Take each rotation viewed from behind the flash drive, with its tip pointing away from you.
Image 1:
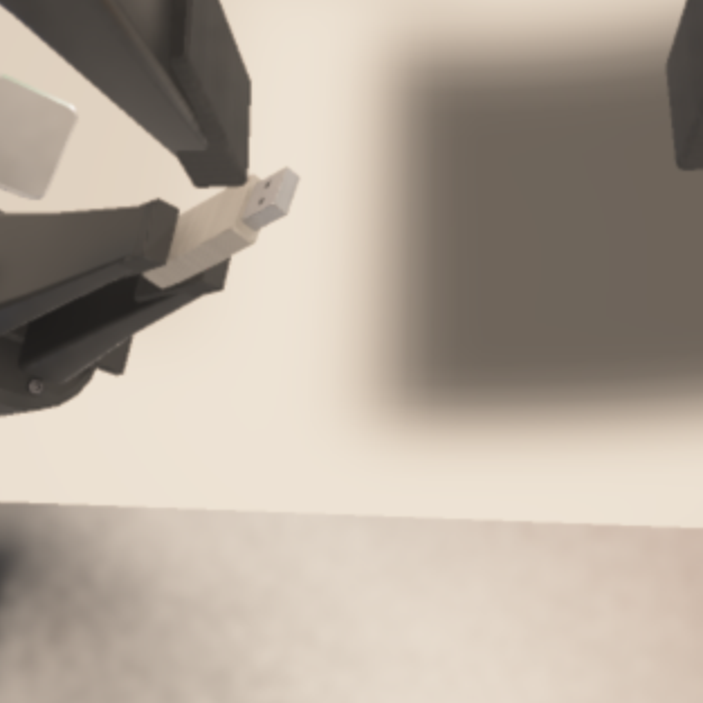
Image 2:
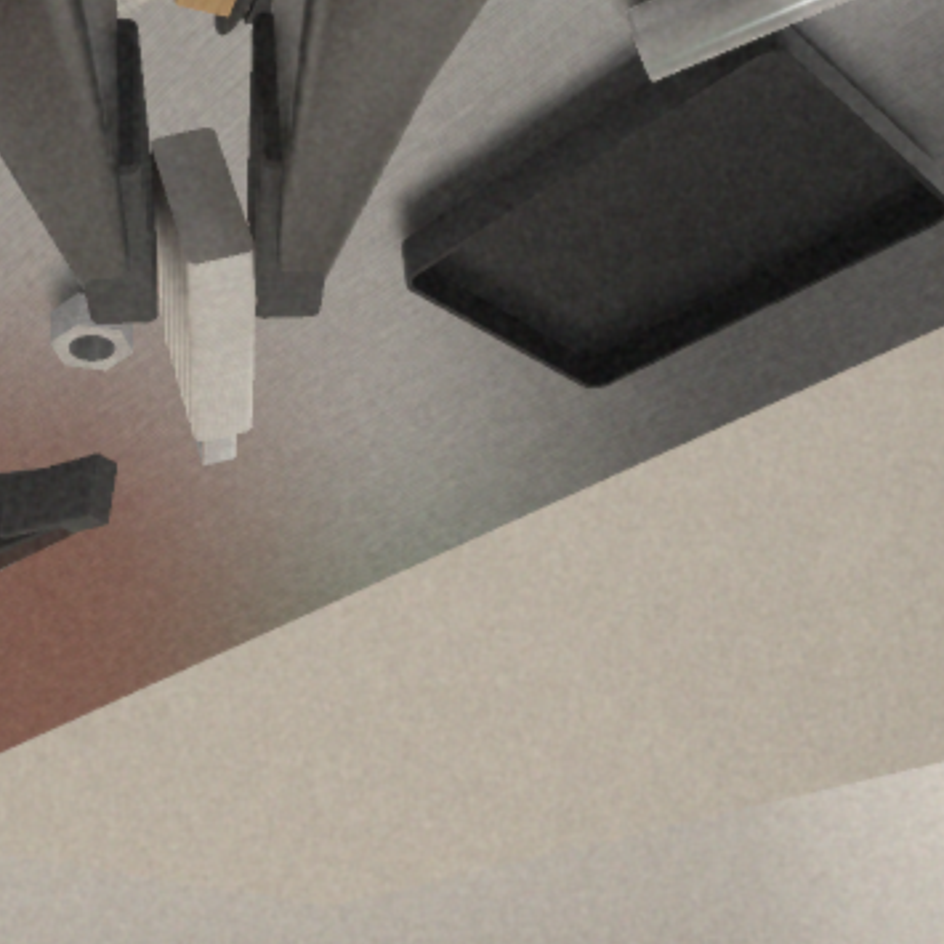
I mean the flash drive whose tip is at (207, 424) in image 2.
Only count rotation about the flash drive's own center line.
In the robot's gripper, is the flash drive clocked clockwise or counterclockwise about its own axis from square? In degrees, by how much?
Counterclockwise, 13.0°

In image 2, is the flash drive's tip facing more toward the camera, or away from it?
Away
